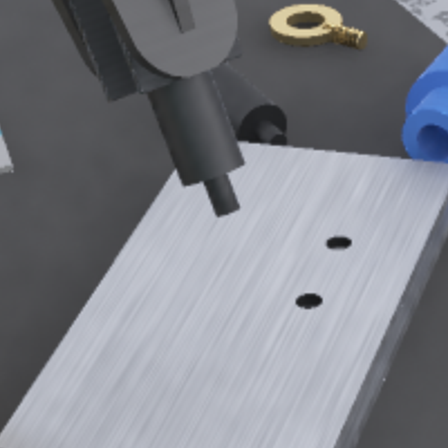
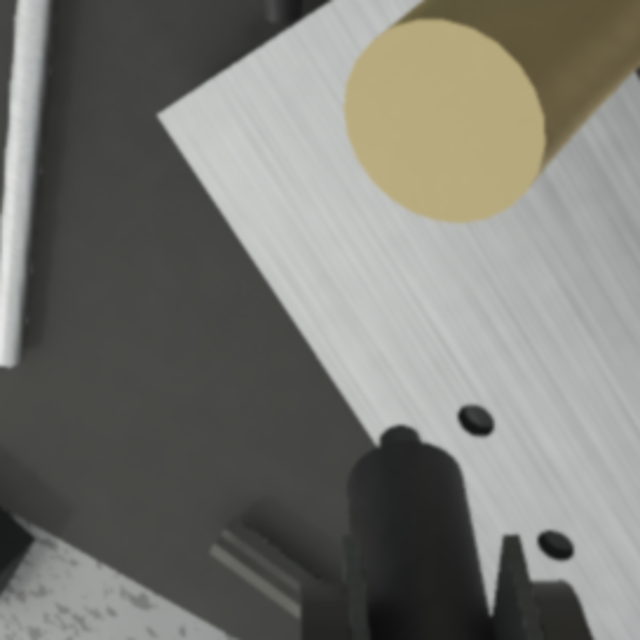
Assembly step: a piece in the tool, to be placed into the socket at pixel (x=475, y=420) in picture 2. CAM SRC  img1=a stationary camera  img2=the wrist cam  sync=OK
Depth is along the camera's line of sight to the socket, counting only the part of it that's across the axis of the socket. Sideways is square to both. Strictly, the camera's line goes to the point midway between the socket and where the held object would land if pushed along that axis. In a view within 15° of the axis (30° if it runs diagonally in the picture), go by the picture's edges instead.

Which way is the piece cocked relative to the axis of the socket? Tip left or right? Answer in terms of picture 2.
Left
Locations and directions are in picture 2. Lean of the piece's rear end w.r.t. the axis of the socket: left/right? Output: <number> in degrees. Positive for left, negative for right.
-26
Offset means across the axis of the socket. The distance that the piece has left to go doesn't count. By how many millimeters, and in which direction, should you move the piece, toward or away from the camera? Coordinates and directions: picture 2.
16.1 mm away from the camera
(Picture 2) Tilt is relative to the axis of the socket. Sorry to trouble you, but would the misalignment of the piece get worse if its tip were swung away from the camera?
Yes
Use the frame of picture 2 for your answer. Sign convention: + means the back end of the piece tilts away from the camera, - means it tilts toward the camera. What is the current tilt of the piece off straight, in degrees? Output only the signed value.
-12
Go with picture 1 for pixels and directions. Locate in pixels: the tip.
(228, 212)
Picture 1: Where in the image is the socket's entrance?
(309, 301)
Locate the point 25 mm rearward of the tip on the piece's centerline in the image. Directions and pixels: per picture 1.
(182, 91)
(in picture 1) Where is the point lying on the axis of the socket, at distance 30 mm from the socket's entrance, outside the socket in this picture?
(299, 176)
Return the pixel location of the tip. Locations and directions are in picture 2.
(399, 440)
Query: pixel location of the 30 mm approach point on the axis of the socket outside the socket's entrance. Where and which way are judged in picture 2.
(388, 555)
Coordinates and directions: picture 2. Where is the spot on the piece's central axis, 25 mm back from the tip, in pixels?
(420, 600)
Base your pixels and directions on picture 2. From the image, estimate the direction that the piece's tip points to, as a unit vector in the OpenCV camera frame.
[-0.03, -0.55, 0.83]
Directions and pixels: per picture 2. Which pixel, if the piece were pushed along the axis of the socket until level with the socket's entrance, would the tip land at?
(485, 319)
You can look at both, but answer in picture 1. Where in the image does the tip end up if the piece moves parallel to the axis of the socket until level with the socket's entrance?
(240, 332)
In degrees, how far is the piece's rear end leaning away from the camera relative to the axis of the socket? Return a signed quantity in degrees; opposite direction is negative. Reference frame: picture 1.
25
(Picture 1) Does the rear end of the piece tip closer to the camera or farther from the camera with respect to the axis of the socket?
Farther
